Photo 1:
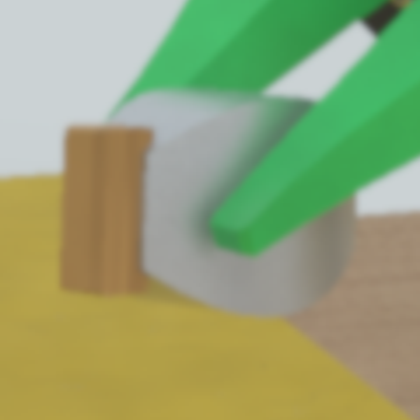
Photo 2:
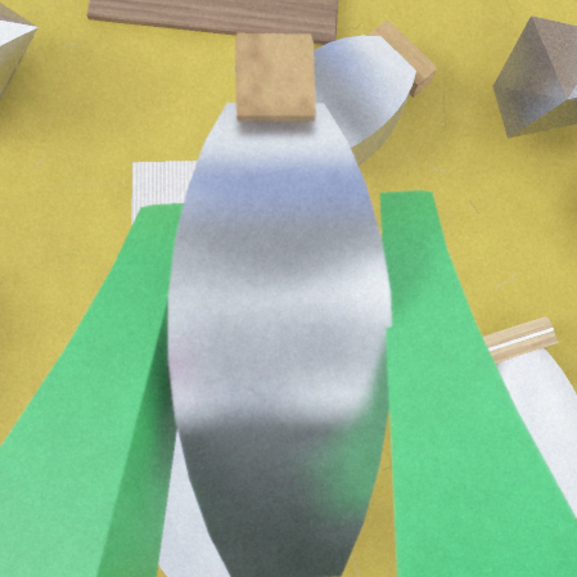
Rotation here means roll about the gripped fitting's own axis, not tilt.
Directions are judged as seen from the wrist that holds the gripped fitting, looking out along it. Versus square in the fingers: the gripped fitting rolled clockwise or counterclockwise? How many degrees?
Clockwise, 9°

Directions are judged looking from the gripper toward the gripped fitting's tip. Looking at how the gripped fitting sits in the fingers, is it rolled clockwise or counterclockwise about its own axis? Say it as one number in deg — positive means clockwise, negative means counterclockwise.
9

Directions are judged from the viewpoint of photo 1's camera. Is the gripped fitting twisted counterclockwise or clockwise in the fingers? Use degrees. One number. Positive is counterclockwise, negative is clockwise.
9

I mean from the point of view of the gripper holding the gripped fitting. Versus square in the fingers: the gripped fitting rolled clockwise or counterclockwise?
Clockwise
